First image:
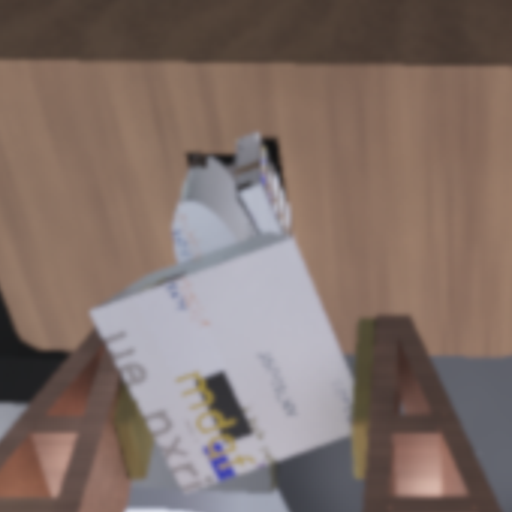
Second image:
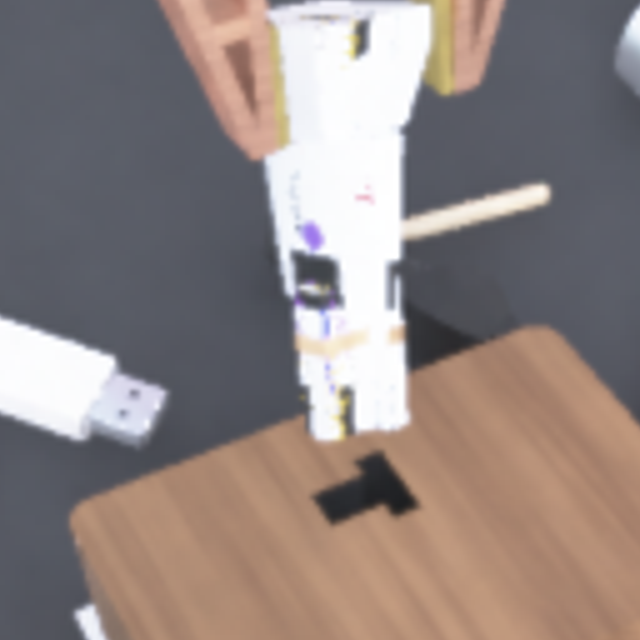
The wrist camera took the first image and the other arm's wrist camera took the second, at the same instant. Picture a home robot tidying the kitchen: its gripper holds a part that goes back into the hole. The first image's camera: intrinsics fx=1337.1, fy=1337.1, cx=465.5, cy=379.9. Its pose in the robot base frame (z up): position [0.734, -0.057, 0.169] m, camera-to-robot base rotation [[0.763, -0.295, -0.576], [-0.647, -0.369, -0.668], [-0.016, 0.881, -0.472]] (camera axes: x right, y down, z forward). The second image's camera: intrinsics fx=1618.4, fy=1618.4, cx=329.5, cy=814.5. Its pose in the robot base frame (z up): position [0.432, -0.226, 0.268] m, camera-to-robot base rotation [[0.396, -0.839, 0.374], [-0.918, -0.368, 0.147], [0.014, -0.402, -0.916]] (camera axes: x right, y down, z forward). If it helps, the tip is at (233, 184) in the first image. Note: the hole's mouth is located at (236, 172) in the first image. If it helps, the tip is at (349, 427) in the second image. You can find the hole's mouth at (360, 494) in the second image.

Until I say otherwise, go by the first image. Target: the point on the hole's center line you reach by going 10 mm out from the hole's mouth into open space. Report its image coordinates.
(228, 214)
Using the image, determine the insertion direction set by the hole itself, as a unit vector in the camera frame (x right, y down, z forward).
[0.02, -0.78, 0.62]
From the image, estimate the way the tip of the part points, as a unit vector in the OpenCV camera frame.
[-0.16, -0.47, 0.87]
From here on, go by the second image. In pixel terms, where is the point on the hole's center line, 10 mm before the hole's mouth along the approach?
(358, 452)
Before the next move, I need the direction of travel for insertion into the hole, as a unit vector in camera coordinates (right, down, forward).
[0.07, 0.54, 0.84]
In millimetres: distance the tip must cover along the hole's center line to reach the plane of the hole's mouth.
9.7 mm
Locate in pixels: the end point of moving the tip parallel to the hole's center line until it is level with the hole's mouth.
(352, 468)
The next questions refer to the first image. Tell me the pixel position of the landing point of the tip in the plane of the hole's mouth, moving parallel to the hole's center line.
(240, 144)
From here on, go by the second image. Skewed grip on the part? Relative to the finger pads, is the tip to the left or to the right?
Left
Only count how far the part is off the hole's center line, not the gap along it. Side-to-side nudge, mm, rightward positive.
1.1 mm
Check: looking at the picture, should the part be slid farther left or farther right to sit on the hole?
Farther right
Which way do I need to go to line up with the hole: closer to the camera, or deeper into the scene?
Closer to the camera.
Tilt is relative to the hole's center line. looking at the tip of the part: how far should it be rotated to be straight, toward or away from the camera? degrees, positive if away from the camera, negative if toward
+25°
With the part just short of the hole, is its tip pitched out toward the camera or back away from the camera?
Out toward the camera
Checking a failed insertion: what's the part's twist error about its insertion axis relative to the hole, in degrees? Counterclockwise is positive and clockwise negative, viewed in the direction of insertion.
16°
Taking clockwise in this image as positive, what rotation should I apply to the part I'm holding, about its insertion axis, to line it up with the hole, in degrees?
+16°
